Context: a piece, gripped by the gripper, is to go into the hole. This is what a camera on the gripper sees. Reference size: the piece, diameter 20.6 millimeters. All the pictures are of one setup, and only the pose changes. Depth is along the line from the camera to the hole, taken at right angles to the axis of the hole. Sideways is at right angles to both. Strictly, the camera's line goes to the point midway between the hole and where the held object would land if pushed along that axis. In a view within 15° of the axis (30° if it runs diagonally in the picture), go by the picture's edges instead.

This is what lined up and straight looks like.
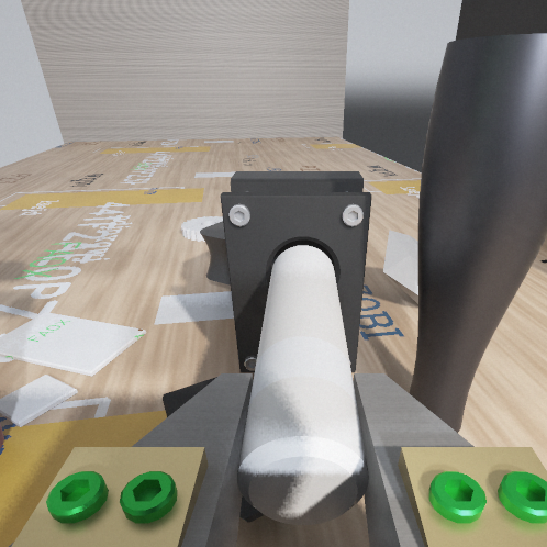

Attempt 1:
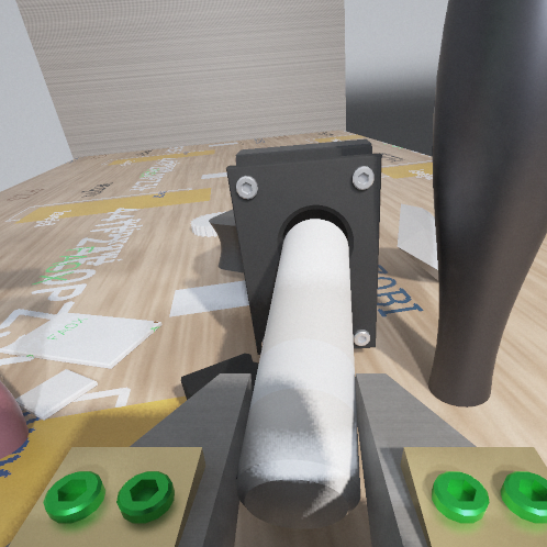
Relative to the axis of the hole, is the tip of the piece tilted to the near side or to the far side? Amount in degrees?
near side, 8°
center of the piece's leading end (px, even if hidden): (315, 247)

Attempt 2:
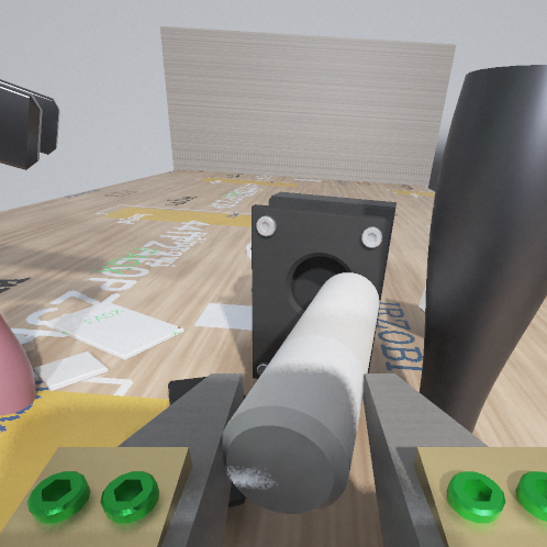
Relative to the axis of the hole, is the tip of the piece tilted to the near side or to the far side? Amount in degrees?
far side, 3°
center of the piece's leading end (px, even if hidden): (348, 301)

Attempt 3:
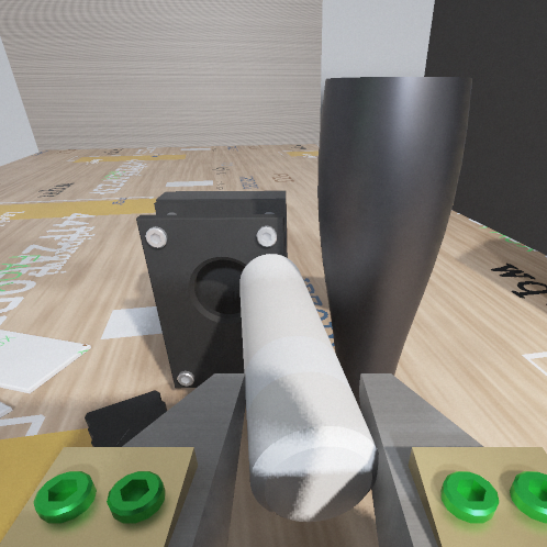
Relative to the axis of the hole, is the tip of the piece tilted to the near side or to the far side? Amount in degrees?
far side, 4°
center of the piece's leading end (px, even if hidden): (270, 282)

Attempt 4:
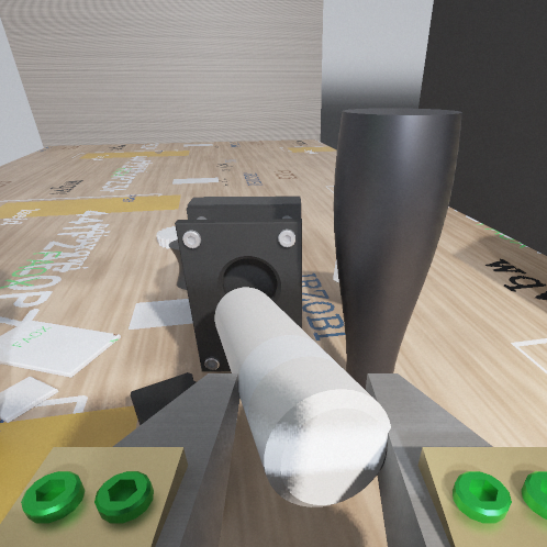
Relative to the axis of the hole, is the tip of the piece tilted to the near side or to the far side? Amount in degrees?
far side, 17°
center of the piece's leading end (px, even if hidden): (245, 316)

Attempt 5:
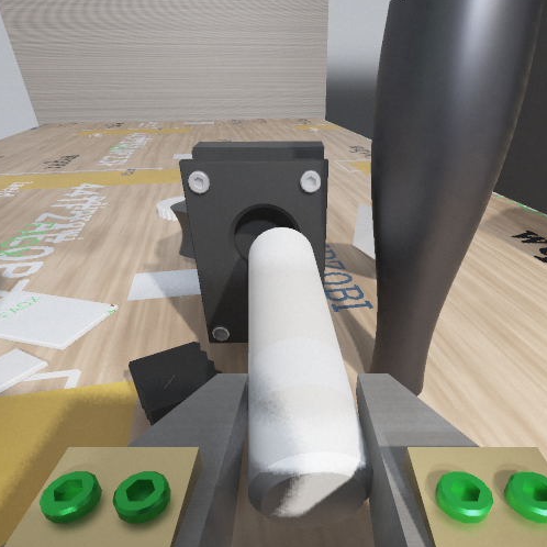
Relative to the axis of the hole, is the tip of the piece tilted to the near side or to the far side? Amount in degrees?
near side, 4°
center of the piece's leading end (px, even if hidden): (280, 256)

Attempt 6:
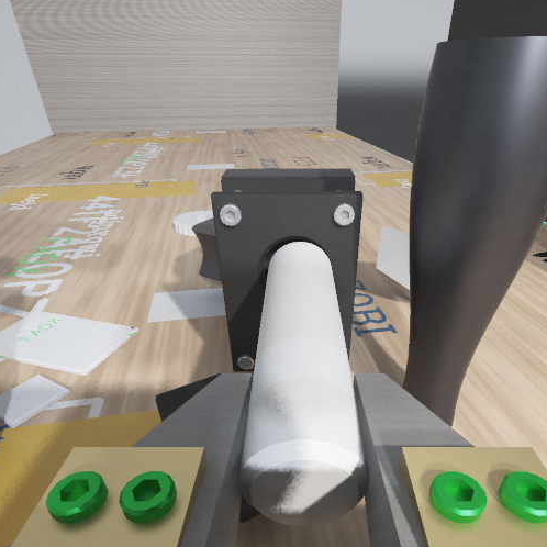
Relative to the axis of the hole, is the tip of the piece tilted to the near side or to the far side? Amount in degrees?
0°
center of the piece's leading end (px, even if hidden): (300, 270)
